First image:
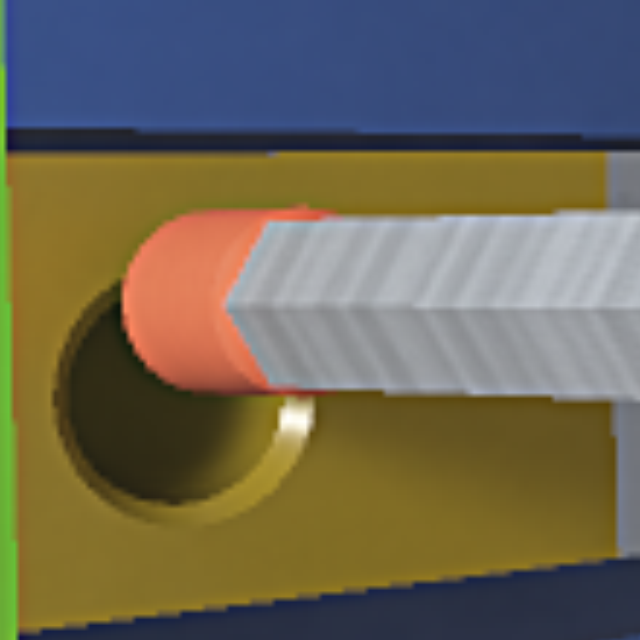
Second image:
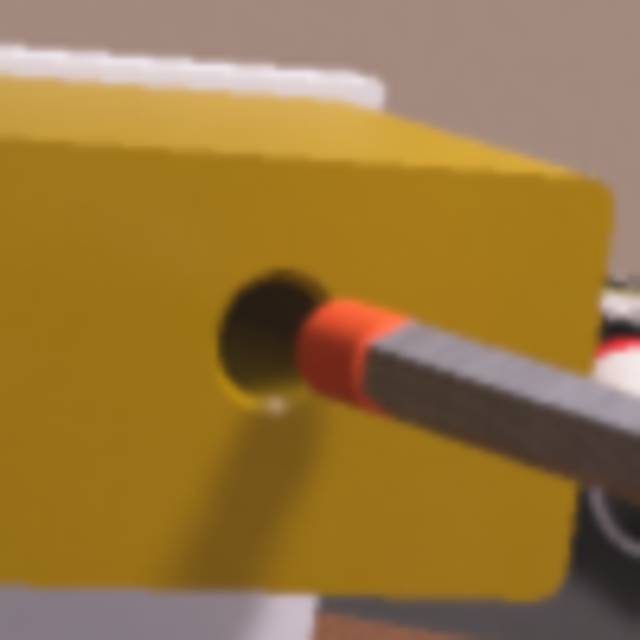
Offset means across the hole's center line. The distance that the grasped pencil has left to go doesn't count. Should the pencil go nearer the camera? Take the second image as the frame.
Yes
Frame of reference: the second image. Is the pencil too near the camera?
No
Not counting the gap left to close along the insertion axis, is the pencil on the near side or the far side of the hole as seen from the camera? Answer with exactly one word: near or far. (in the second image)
far
